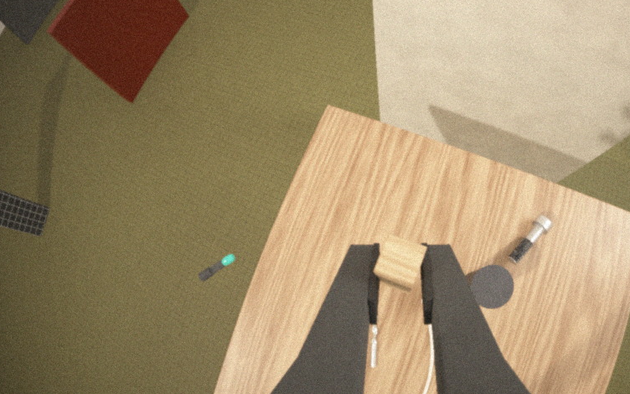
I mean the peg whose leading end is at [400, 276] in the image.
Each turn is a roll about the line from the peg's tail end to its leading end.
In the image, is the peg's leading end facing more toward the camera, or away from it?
Away
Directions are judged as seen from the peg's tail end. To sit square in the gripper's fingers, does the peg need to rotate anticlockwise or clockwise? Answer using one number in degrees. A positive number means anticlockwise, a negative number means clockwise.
20
